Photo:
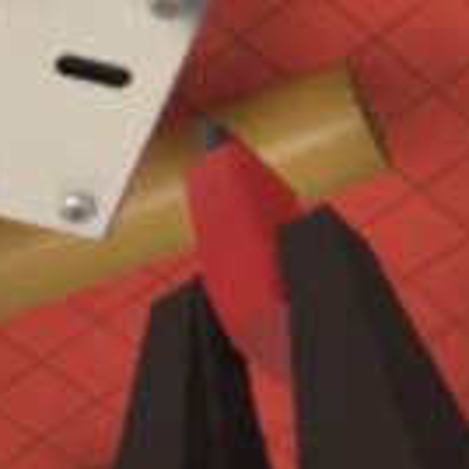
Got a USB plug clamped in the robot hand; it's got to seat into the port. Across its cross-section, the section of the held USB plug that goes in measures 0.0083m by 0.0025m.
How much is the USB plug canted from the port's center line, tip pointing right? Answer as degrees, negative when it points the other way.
-4
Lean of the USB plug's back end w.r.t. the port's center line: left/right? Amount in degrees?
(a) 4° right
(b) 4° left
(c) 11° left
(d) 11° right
a
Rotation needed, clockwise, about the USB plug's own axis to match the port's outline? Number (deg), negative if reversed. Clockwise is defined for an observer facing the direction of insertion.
-33
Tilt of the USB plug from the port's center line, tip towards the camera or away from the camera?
away
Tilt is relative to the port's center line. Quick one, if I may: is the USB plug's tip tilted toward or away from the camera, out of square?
Away
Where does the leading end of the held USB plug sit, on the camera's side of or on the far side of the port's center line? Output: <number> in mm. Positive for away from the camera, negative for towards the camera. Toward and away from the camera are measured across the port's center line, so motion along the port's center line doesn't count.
4
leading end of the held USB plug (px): [225, 140]
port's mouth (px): [93, 71]
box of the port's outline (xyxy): [54, 54, 132, 88]
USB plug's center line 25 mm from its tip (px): [278, 328]
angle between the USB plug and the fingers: 6°
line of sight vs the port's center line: 42°
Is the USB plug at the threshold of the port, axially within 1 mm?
no
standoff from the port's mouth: 8 mm
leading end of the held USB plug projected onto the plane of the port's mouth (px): [216, 87]
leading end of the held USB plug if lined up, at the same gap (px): [96, 124]
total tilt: 6°
